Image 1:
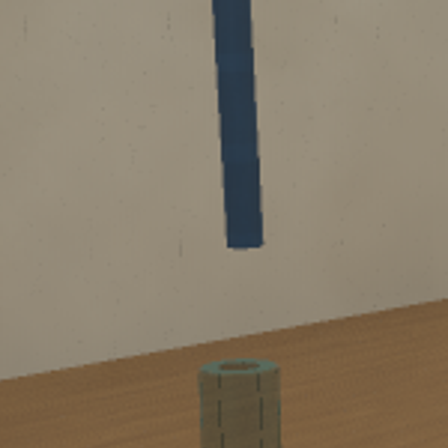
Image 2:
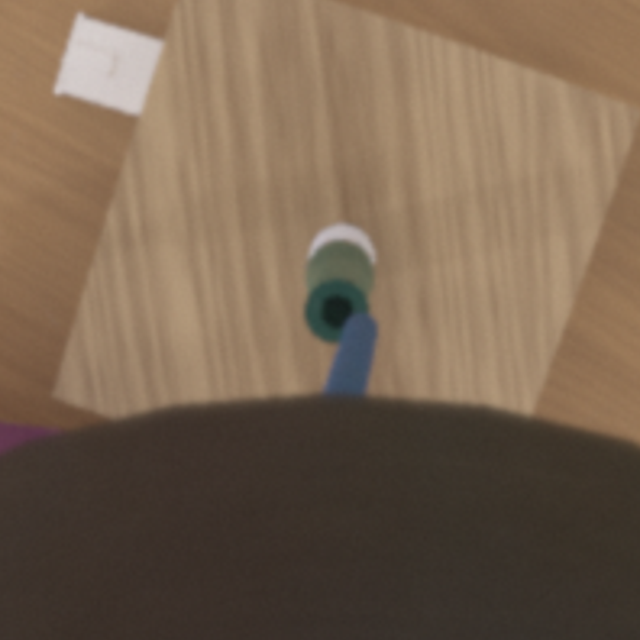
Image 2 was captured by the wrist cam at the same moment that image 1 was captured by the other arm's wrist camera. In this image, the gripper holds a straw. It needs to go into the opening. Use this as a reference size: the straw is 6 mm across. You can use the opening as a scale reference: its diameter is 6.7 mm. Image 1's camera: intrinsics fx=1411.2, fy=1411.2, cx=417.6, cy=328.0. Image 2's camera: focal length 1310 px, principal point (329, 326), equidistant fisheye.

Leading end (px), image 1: (245, 245)
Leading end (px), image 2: (362, 329)
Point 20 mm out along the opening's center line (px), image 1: (233, 243)
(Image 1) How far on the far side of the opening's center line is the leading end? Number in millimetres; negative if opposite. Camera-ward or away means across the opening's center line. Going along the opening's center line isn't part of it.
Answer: 4
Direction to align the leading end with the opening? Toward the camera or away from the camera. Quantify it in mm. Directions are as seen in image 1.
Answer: Toward, 4 mm
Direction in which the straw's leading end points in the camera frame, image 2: [0.07, -0.17, 0.98]
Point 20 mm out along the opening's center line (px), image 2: (335, 329)
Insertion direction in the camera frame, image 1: [0.02, 0.98, 0.17]
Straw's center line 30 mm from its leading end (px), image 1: (234, 58)
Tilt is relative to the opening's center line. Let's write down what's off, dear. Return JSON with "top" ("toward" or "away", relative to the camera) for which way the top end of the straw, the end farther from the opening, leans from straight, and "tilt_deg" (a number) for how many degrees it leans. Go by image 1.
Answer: {"top": "toward", "tilt_deg": 3}
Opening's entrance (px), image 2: (336, 312)
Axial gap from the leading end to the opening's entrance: 19 mm
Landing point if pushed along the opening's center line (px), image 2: (361, 312)
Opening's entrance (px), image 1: (238, 366)
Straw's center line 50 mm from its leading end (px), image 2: (345, 388)
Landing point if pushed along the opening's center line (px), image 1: (249, 360)
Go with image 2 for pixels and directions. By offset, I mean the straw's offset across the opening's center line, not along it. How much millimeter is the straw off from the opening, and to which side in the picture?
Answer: 5 mm to the right
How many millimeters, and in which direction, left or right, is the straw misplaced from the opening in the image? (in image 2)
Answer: 5 mm, right
